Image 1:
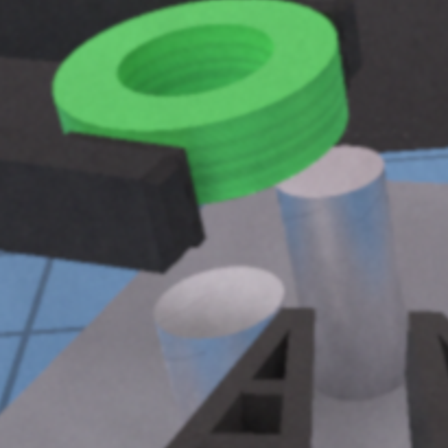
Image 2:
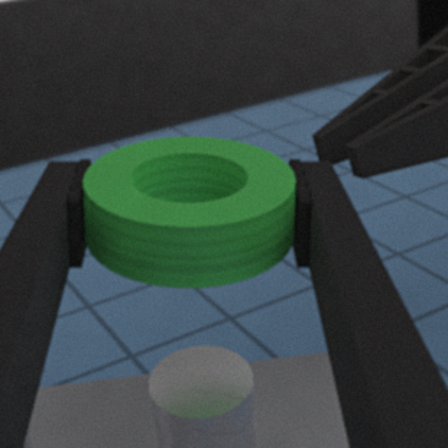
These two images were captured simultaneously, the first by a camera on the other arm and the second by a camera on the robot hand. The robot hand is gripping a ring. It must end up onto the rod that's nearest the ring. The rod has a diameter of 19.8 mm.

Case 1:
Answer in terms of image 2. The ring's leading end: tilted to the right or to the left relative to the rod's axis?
left

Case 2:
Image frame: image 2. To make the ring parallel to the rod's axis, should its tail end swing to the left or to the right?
left

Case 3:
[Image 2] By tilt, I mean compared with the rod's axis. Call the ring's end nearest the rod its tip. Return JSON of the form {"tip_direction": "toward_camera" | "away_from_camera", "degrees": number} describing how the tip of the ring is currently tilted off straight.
{"tip_direction": "toward_camera", "degrees": 3}

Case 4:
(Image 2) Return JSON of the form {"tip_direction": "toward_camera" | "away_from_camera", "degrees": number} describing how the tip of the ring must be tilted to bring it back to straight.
{"tip_direction": "away_from_camera", "degrees": 3}

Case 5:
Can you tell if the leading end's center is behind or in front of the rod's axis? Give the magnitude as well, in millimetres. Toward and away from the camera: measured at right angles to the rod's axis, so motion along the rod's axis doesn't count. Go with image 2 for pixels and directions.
5.2 mm behind

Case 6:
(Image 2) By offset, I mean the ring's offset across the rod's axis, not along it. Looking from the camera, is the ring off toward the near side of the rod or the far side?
Far side
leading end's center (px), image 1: (211, 131)
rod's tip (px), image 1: (218, 301)
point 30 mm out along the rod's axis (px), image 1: (178, 118)
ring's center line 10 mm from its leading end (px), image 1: (197, 66)
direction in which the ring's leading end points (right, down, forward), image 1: [0.13, 0.84, 0.52]
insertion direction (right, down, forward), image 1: [0.15, 0.89, 0.44]
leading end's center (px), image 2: (189, 232)
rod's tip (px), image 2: (200, 380)
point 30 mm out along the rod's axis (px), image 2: (188, 240)
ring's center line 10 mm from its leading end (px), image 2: (189, 182)
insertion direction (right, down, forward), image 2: [0.08, 0.95, 0.30]
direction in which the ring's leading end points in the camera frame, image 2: [0.00, 0.97, 0.25]
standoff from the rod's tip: 28.4 mm
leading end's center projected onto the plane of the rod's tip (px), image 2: (201, 361)
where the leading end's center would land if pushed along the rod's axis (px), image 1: (247, 306)
